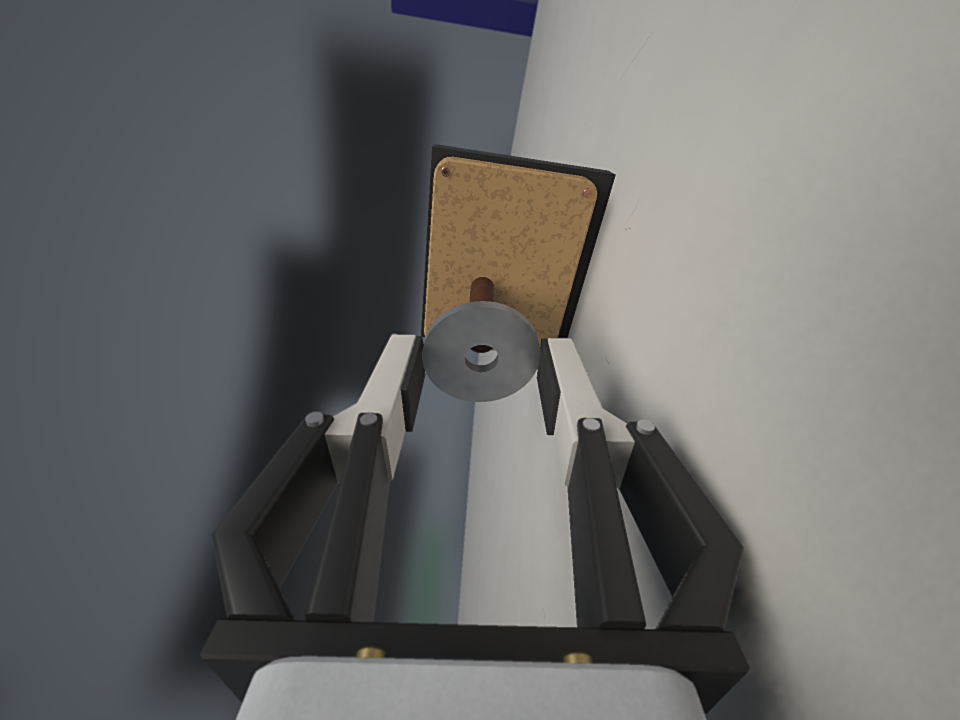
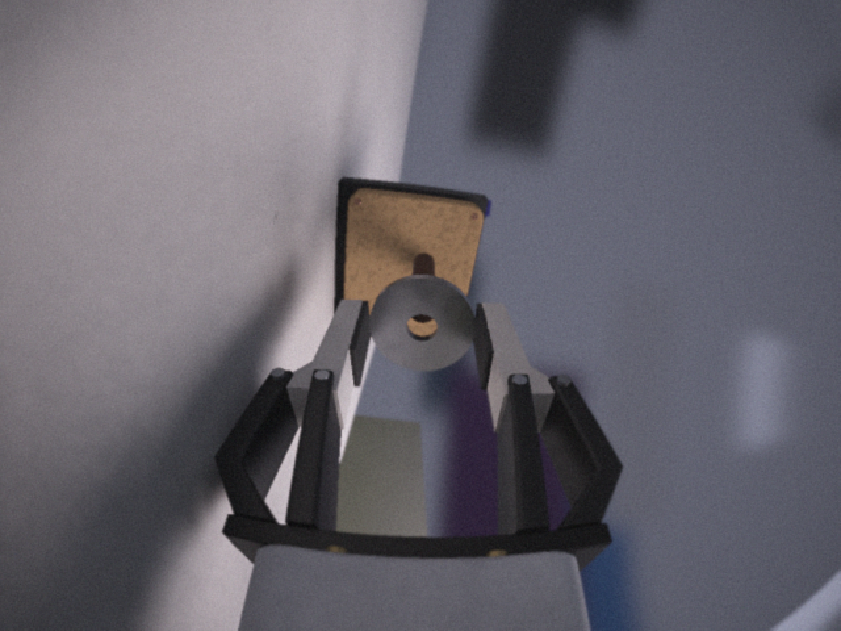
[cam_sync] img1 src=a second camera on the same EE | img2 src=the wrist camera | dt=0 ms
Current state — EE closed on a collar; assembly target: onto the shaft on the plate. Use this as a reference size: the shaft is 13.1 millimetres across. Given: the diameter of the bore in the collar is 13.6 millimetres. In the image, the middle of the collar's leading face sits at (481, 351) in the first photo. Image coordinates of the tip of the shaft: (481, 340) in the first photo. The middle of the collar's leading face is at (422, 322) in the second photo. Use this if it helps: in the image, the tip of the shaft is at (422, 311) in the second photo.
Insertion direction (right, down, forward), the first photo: [0.02, -0.55, 0.84]
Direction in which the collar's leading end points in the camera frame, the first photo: [-0.03, -0.60, 0.80]
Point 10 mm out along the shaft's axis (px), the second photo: (422, 323)
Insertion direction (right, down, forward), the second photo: [0.02, -0.55, 0.83]
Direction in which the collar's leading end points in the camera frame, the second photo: [0.07, -0.49, 0.87]
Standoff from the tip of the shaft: 9.5 mm
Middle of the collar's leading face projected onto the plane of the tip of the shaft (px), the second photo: (422, 311)
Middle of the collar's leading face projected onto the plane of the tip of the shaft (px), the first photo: (481, 340)

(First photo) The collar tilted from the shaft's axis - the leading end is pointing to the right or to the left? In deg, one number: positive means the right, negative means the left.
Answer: -3

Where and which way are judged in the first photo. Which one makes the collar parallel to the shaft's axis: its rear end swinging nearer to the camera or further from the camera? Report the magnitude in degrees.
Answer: 4° nearer

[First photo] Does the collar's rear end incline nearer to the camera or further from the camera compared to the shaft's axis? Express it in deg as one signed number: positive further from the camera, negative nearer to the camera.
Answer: 4

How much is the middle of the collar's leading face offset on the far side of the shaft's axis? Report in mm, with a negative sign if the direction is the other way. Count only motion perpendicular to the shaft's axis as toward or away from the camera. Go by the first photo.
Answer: 0.0
